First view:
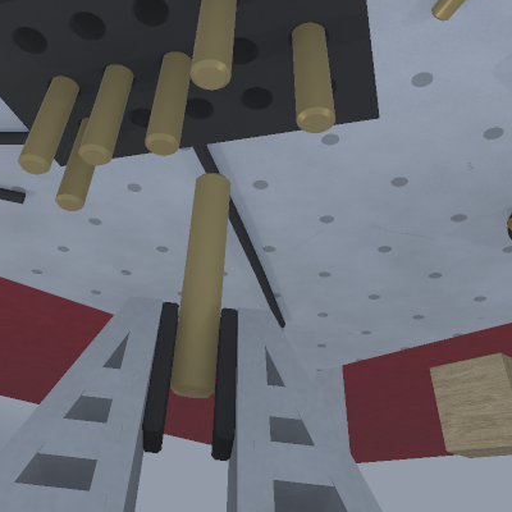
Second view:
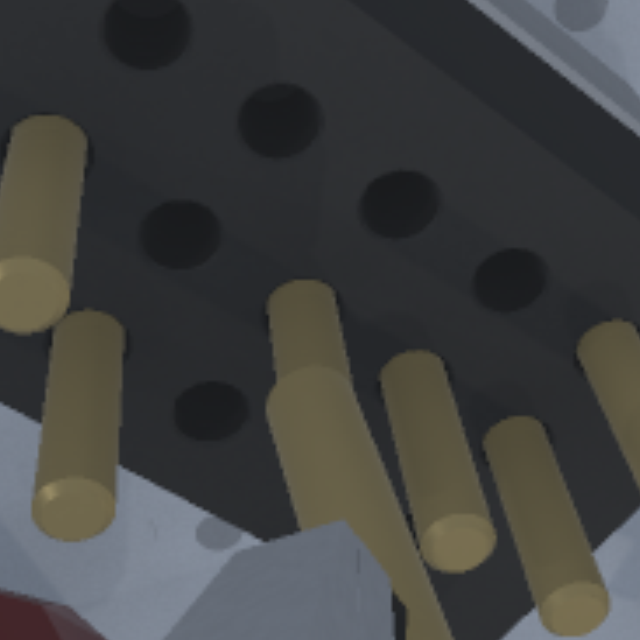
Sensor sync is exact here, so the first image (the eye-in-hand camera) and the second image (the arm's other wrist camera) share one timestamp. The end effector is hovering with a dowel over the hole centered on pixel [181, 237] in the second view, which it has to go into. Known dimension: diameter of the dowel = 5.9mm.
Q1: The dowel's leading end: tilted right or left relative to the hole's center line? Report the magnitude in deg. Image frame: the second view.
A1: left, 6°
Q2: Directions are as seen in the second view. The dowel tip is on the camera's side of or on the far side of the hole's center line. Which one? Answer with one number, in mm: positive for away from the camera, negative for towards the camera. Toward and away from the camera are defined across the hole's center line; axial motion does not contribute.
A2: -1.0
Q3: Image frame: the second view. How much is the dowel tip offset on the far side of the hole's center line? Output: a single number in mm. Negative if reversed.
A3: -1.0
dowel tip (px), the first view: (213, 179)
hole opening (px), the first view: (240, 52)
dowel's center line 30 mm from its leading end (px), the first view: (193, 374)
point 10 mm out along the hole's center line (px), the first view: (237, 89)
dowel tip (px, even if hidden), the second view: (308, 397)
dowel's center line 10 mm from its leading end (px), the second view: (340, 491)
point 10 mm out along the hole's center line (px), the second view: (182, 304)
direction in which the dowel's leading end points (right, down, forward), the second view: [-0.26, -0.39, 0.88]
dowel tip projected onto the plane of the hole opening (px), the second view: (280, 217)
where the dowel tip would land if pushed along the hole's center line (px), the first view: (222, 81)
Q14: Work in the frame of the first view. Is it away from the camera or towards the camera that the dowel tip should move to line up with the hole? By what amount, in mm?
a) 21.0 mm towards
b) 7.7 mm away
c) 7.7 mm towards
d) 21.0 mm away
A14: c
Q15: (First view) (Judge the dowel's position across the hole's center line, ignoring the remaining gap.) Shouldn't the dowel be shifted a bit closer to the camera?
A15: Yes
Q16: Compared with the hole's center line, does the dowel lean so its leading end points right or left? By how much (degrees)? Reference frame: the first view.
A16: right, 1°
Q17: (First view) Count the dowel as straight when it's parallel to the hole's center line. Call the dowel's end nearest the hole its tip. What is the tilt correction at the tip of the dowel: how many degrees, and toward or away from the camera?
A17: 6° away from the camera
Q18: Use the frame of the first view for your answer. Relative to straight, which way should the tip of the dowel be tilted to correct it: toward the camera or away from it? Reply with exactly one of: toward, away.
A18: away
